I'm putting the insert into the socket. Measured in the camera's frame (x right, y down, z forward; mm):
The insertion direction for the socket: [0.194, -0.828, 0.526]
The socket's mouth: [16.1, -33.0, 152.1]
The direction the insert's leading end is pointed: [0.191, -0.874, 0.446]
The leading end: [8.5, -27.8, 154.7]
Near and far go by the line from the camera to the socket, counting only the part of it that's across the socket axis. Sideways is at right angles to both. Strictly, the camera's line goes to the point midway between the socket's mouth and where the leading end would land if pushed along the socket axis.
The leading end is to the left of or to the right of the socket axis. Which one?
left
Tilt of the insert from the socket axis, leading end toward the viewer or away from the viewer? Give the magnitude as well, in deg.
toward, 5 degrees
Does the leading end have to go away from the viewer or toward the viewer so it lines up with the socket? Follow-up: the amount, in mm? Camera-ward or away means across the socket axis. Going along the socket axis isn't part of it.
toward, 5.5 mm
